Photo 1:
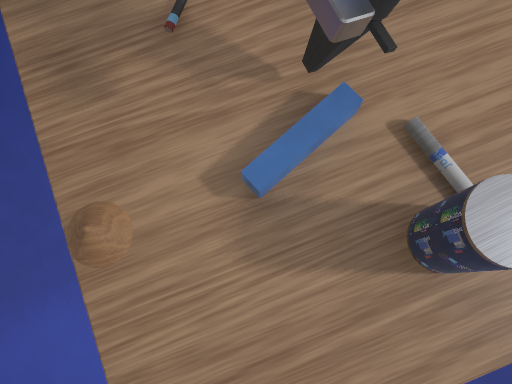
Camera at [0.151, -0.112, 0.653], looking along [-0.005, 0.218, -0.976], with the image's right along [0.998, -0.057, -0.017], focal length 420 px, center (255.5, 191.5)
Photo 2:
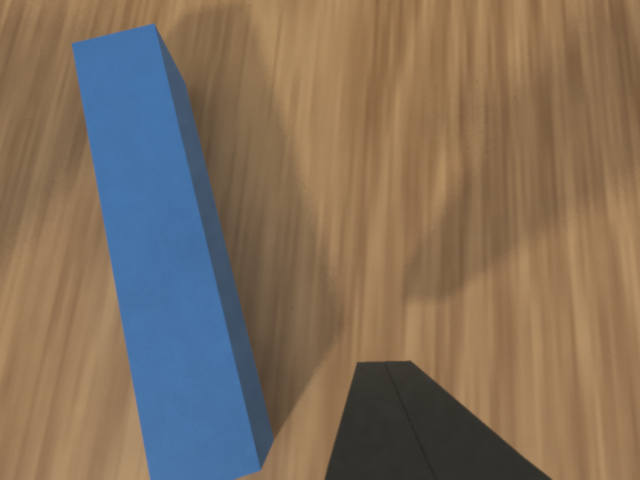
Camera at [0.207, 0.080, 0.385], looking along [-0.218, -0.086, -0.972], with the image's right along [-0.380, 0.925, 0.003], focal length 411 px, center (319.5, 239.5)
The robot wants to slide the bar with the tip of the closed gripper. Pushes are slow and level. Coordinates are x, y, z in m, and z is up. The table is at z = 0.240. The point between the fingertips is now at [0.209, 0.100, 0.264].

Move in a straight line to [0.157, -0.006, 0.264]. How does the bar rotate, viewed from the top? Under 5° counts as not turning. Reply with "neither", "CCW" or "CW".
CCW
